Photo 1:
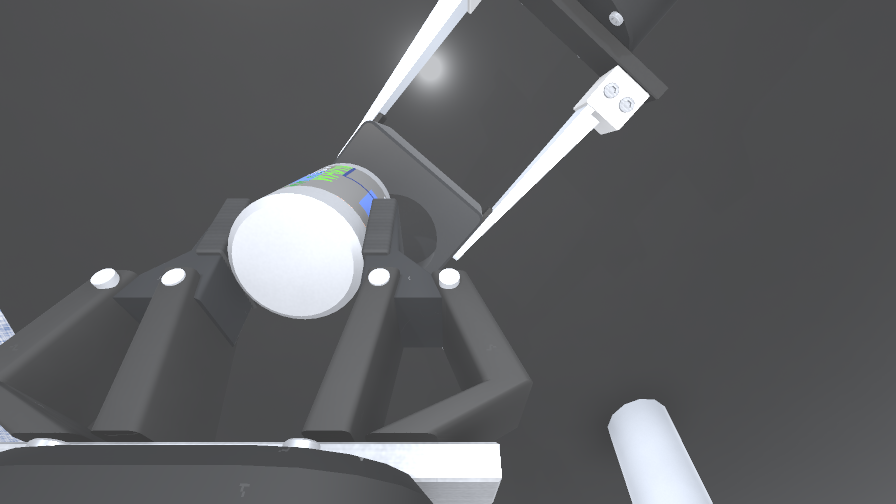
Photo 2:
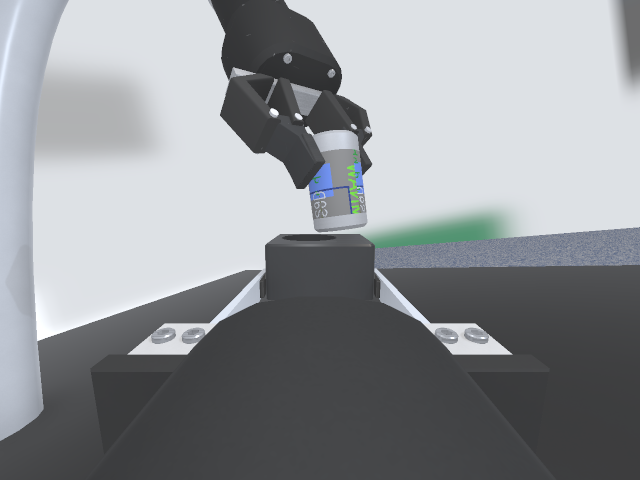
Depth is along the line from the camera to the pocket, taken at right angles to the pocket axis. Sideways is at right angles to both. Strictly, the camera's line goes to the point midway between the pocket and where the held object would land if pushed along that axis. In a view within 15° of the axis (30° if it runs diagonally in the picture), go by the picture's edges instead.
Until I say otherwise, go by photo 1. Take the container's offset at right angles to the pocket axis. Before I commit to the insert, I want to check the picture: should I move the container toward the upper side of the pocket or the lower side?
Move it toward the lower side in the picture.

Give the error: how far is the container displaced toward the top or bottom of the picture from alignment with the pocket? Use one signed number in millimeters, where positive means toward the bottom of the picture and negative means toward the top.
-18.5 mm

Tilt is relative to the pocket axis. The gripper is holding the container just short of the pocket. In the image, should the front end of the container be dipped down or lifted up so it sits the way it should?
down

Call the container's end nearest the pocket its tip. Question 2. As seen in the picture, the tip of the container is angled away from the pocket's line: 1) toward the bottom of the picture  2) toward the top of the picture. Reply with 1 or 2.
2

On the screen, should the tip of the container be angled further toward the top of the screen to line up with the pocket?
No

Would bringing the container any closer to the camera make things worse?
No
